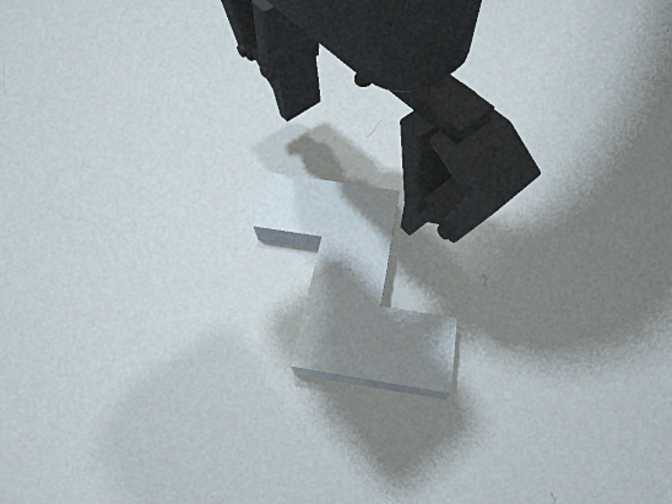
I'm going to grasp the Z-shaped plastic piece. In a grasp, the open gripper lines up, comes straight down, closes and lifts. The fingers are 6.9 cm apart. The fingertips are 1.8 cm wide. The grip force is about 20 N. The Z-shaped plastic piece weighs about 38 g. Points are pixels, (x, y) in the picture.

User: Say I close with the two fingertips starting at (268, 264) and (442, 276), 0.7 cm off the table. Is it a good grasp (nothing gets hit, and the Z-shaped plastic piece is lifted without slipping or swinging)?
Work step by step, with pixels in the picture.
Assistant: Way in: clear.
The fingers overlap it by 0.4 cm from their tips.
Width at the pads: 2.8 cm
Once gripped, the pads press on it head-on.
Weight: about 38 g
Center of mass: (350, 276), 0.2 cm horizontally from the middle of where it's gripped
The pads can hold that.
Answer: Yes
